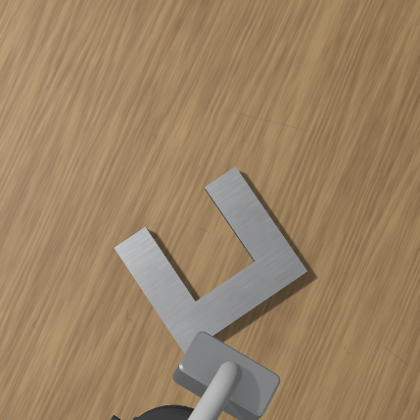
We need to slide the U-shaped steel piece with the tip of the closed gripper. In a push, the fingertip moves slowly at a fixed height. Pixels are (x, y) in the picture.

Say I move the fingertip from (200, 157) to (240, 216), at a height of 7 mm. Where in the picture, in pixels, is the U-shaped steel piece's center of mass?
(216, 268)

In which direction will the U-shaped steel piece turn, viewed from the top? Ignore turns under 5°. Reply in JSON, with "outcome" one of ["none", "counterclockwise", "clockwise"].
{"outcome": "clockwise"}
